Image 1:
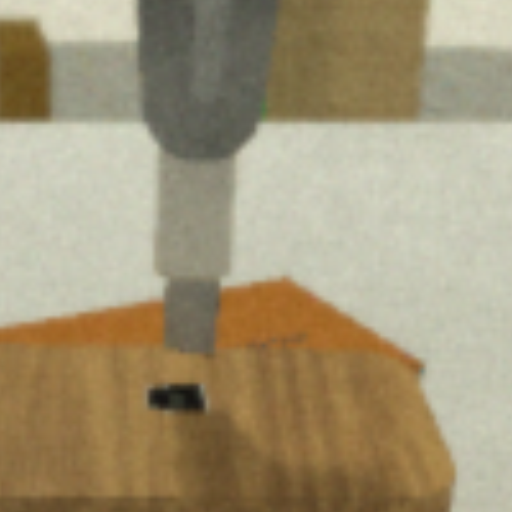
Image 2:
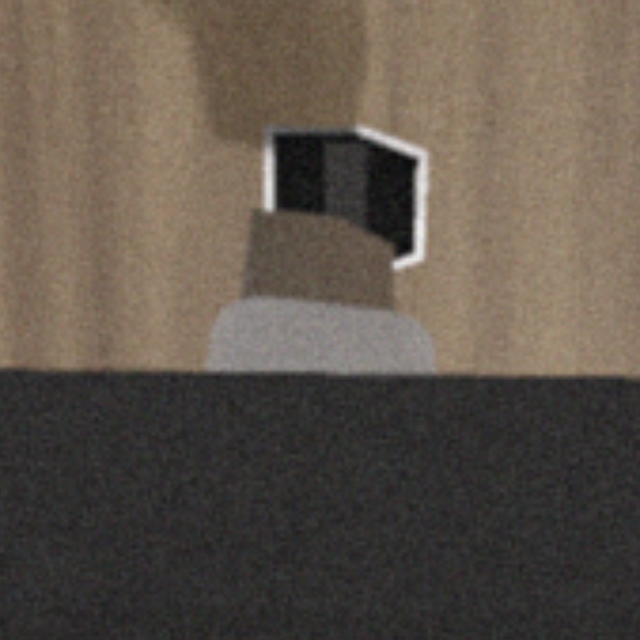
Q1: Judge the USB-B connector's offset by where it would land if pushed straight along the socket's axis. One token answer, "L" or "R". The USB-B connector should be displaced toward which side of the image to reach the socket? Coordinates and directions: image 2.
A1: R
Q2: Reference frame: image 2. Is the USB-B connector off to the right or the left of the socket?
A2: It's off to the left.
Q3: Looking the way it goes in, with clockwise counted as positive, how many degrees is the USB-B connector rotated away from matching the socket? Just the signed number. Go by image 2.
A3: +7
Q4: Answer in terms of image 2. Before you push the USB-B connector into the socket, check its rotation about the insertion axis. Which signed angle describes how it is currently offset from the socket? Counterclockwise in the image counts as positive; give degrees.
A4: -7°
